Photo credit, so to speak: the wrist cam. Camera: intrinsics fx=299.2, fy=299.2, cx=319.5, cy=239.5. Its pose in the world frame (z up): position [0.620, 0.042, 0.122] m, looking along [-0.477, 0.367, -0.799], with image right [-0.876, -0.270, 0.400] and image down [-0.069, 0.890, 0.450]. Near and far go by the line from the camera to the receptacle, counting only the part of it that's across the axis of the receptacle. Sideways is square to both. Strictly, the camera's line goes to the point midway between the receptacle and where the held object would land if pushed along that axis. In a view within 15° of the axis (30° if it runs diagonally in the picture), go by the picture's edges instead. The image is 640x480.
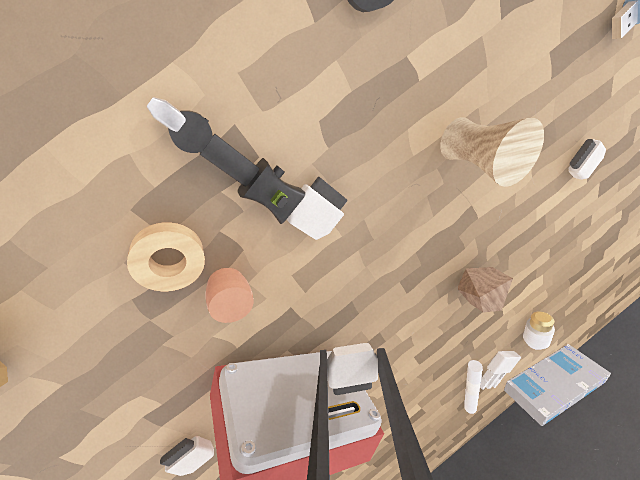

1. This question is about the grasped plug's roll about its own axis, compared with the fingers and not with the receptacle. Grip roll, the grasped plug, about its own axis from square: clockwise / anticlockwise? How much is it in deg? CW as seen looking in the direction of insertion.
11 degrees anticlockwise
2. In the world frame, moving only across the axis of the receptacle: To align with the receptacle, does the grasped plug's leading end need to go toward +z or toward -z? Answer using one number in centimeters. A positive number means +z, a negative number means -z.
0.12
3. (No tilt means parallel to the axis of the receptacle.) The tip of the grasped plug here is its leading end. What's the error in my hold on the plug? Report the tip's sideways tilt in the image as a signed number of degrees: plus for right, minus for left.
18°
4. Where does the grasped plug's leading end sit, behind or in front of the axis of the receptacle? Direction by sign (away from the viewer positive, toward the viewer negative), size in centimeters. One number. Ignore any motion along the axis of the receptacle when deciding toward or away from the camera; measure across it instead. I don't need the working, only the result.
0.26
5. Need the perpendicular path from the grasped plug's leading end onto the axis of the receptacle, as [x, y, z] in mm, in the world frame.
[2.4, 0.0, 1.2]
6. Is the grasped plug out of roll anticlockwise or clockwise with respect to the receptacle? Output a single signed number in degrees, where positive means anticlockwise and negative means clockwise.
-15
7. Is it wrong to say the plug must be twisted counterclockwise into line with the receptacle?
No
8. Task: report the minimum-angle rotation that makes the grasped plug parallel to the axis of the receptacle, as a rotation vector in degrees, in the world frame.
[-10, 0, -15]
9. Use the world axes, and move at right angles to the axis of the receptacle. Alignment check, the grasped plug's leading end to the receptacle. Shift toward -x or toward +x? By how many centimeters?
0.24 cm +x
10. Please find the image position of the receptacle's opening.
(341, 410)
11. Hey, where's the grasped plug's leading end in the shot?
(352, 389)
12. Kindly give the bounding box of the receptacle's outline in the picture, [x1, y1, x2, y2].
[324, 402, 358, 418]
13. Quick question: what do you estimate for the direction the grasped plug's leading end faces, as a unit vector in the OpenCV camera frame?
[0.04, 0.94, 0.33]
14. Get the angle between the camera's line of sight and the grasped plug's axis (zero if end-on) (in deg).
44
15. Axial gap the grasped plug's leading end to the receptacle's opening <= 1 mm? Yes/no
No
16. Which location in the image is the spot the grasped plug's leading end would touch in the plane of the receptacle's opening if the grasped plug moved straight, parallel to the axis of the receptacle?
(344, 407)
